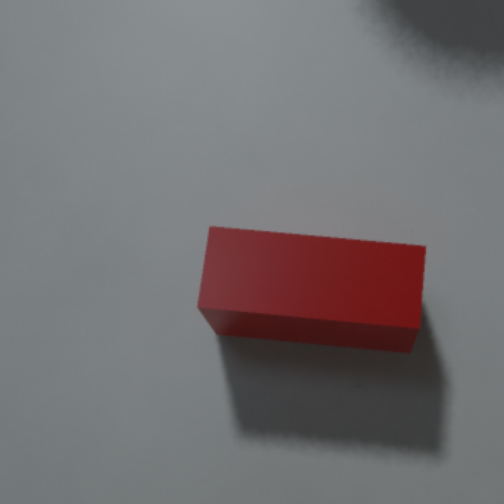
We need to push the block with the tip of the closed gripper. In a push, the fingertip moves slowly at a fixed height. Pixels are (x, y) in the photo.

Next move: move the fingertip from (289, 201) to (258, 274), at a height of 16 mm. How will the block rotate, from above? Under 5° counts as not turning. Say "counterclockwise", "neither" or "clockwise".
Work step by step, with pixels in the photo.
In the photo, it goes mostly down.
The center of mass is at (314, 292).
The push's line passes left of the center of mass.
Pushing down, left of the center of mass, turns it counterclockwise.
Answer: counterclockwise
